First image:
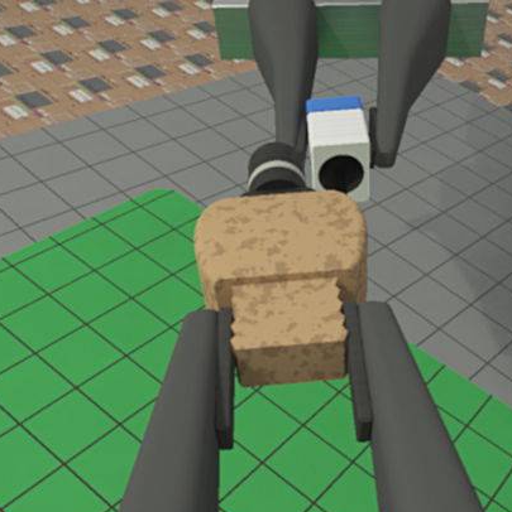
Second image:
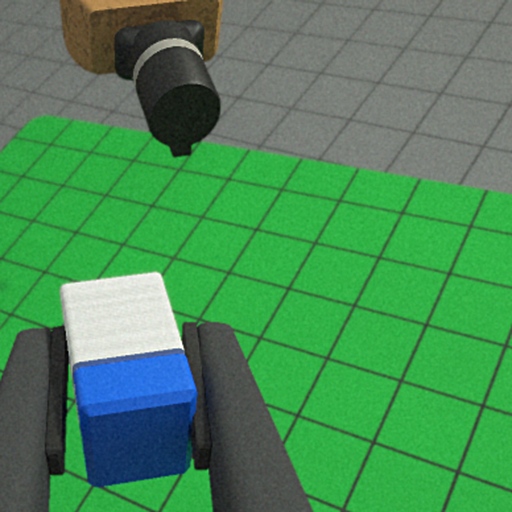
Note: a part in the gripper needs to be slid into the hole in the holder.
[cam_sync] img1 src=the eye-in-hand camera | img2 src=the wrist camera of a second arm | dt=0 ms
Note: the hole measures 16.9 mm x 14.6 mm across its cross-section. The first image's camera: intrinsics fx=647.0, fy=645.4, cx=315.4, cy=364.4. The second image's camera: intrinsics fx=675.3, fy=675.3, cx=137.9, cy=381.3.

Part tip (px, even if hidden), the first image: (275, 167)
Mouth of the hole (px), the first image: (341, 174)
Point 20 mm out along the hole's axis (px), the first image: (347, 214)
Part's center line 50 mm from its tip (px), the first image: (285, 281)
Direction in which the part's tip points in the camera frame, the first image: [-0.08, -0.68, 0.73]
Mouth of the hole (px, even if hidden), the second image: (112, 322)
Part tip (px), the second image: (185, 117)
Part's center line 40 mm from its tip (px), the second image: (141, 4)
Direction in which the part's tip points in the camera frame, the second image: [0.20, 0.82, -0.53]
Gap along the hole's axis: 28.0 mm
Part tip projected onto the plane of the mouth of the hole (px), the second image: (224, 205)
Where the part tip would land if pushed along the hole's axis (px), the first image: (273, 110)
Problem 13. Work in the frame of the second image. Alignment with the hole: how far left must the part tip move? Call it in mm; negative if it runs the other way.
24.2
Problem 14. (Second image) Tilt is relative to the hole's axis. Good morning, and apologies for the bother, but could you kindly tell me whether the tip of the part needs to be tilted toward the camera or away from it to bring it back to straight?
Toward
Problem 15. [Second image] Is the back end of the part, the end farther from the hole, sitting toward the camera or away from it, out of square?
Toward the camera
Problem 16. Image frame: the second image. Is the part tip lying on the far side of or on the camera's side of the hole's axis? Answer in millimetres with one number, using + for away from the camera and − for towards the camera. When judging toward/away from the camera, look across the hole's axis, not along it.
-17.5
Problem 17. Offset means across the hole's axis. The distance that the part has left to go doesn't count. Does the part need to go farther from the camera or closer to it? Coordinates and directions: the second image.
Farther from the camera, by 17.5 mm.
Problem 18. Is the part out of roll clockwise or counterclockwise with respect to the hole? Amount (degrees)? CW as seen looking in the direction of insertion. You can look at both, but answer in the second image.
Clockwise, 1 deg
